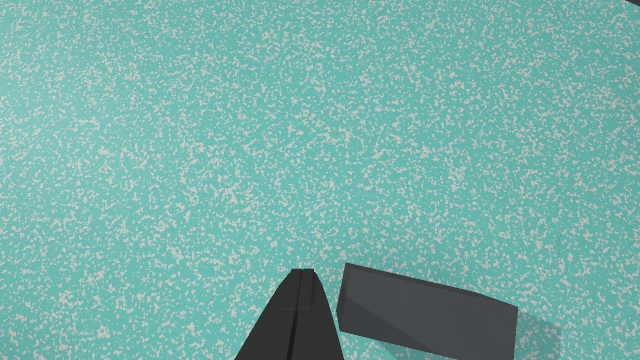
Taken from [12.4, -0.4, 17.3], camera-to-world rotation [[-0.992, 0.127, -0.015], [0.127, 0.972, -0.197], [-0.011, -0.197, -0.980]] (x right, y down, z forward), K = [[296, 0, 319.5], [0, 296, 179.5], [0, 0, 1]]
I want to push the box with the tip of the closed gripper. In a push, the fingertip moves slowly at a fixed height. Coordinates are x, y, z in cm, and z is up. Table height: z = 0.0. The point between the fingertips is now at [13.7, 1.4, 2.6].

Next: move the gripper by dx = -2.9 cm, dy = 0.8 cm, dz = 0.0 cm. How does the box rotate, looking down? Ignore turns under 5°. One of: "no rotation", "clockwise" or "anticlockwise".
no rotation

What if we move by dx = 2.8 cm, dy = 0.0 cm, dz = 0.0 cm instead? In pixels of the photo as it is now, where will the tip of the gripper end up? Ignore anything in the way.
[244, 290]
